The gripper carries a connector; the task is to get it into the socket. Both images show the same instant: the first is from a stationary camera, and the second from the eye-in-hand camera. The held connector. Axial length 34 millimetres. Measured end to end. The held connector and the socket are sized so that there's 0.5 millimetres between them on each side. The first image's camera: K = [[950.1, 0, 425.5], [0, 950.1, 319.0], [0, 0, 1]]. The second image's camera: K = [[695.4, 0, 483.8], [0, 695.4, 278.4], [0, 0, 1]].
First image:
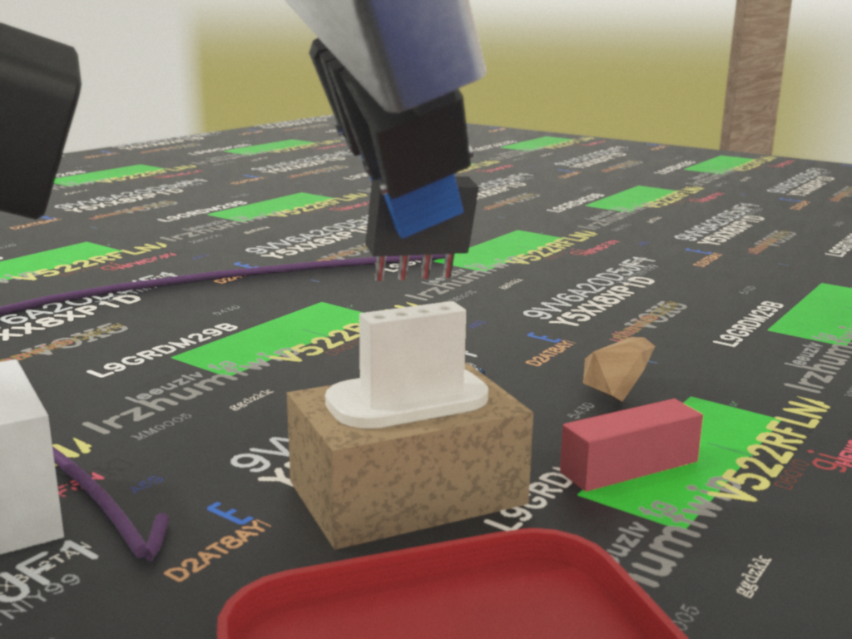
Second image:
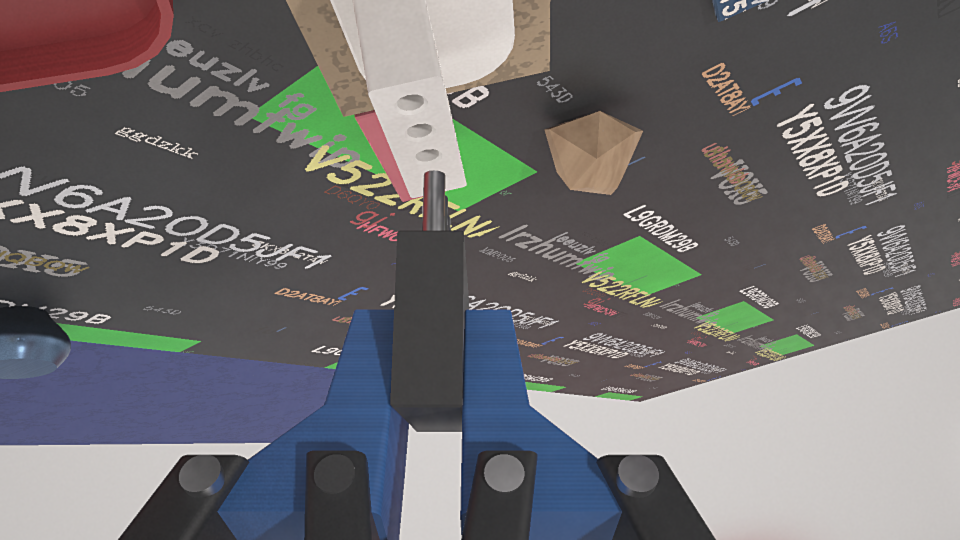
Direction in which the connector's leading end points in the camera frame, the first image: [-0.13, 0.87, 0.48]
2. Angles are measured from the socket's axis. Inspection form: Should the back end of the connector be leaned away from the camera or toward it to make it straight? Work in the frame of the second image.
The back end should be leaned 3° toward the camera.
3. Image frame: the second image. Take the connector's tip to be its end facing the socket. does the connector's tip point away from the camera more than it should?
no
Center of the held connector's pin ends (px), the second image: (439, 208)
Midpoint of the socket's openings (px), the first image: (413, 312)
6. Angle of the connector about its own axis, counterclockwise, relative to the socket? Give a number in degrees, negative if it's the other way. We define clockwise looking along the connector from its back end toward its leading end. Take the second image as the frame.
-5
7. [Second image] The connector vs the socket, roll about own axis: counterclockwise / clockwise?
Clockwise
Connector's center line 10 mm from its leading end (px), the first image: (416, 250)
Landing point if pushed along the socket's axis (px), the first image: (412, 311)
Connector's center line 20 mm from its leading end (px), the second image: (437, 327)
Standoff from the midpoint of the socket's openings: 12 mm
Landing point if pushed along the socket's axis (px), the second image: (426, 145)
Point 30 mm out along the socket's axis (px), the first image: (413, 225)
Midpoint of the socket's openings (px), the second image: (424, 145)
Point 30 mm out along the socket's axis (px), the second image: (457, 312)
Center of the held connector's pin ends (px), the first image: (413, 277)
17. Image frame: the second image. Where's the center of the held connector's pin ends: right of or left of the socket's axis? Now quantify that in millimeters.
0 mm
